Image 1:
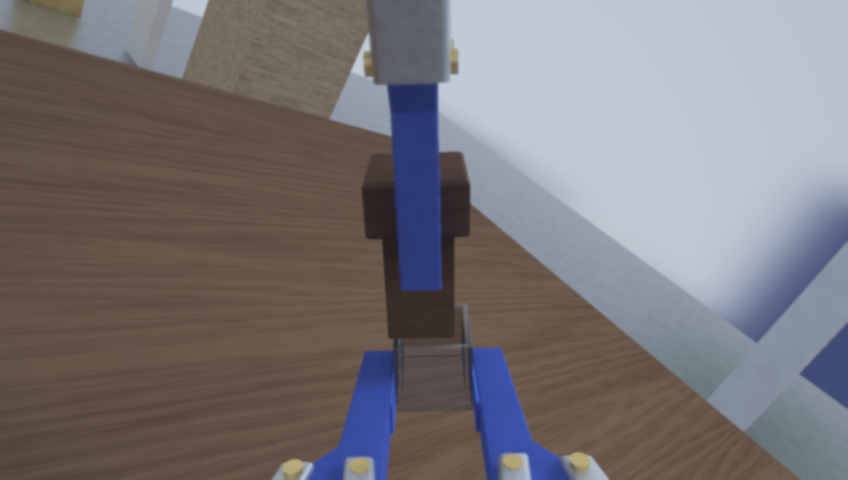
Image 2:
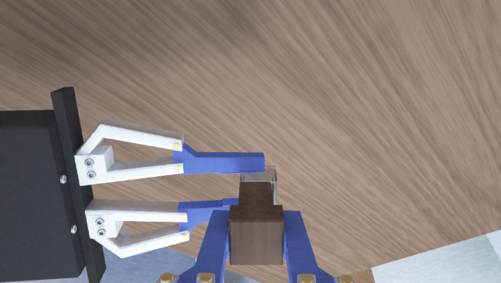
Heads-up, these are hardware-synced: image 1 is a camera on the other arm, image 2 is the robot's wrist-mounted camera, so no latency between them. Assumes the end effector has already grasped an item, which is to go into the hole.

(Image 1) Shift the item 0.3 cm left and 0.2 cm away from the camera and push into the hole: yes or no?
No. That move goes the wrong way. Move the item 0.3 cm right and 0.2 cm away from the camera. Then push it straight in.

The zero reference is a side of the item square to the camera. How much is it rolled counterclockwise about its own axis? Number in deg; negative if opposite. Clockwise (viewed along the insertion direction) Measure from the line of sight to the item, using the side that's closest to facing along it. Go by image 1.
-1
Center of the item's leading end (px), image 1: [421, 321]
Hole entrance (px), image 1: [432, 324]
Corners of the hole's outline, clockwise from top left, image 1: [401, 308], [461, 306], [465, 342], [399, 344]
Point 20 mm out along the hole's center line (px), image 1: [430, 266]
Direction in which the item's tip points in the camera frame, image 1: [0.03, 0.90, 0.43]
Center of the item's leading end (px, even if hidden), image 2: [255, 195]
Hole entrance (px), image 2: [258, 197]
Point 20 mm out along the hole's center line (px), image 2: [258, 214]
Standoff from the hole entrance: 0.2 cm
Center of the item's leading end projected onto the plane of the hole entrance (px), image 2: [255, 193]
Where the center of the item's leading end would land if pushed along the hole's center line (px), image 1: [421, 328]

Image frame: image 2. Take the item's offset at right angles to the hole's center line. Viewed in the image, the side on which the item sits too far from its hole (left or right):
Left

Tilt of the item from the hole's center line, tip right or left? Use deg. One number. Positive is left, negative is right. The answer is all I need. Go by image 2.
1
